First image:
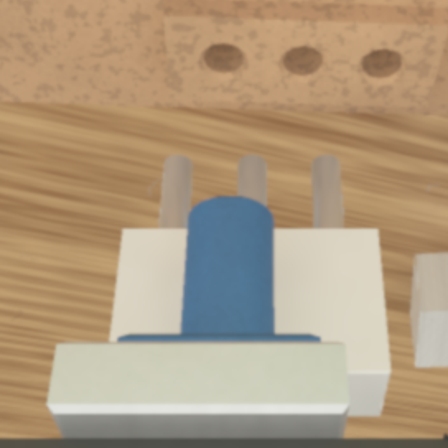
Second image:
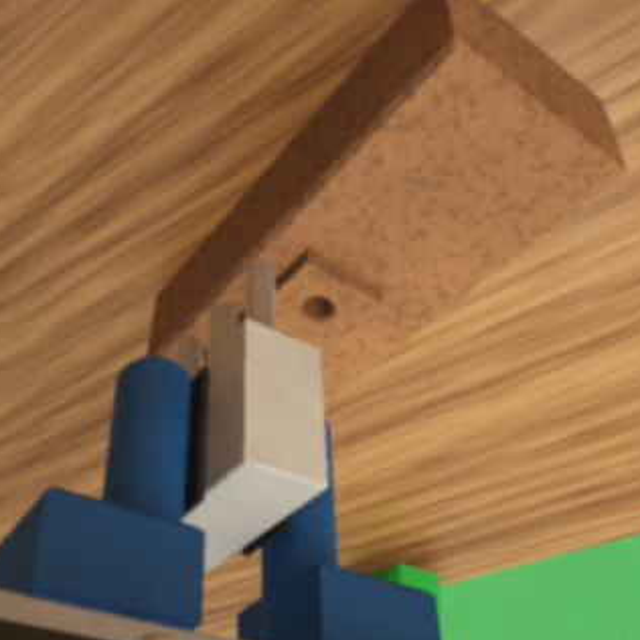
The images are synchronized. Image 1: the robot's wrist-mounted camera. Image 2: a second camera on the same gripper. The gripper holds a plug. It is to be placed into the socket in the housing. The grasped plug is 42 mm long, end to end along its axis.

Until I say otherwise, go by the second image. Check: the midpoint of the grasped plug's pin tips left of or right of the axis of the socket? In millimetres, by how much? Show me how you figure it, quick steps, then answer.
Leading end at (222, 310), socket at (277, 344)
Gap along the axis ≈ 6.0 mm
Pushed straight in, it lands at (225, 285)
Its miss has a component of 56.2 px left
Scale that way ≈ 5.41 px/mm
Offset = 56.2 / 5.41 = 10.4 mm
Answer: Left, 10.4 mm
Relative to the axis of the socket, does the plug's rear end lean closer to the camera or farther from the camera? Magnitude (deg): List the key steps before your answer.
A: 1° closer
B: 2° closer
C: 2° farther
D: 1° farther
Leading end at (222, 310)
30 mm back along its center line: (218, 458)
If it were straight, that would be at (209, 454)
The difference has a component of 3.1 px farther from the camera
At about 3.62 px/mm, that's 3.1 / 3.62 = 0.9 mm
Its rear end leans asin(0.9 / 30) = 2° that way, so its leading end points closer to the camera
Answer: C
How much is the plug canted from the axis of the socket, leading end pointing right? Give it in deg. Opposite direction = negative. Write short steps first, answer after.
Leading end at (222, 310)
30 mm back along its center line: (218, 458)
If it were straight, that would be at (209, 454)
The difference has a component of 8.6 px right
At about 6.58 px/mm, that's 8.6 / 6.58 = 1.3 mm
Its rear end leans asin(1.3 / 30) = 2° that way, so its leading end points left
Answer: -2
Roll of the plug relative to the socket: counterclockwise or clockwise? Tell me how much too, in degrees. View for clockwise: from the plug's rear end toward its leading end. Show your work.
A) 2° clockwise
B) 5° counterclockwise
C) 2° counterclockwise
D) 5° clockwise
Across its leading end, its midline runs from (212, 306) to (233, 314)
Matched to the socket, that would run from (212, 305) to (233, 315)
So it's rolled about 2° counterclockwise
Answer: C
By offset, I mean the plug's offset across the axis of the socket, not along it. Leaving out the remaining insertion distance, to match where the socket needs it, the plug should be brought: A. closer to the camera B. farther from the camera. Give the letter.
B
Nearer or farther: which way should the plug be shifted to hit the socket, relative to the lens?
Farther
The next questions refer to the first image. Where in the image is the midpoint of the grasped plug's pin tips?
(252, 164)
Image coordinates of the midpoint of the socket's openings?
(303, 64)
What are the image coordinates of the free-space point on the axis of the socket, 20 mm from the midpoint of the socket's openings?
(305, 167)
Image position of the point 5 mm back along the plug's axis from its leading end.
(251, 187)
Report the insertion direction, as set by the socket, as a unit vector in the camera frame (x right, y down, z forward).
[0.00, -0.84, 0.54]
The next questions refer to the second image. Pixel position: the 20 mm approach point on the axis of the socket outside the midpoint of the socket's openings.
(274, 429)
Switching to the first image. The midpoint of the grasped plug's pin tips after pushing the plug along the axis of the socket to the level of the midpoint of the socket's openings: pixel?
(252, 136)
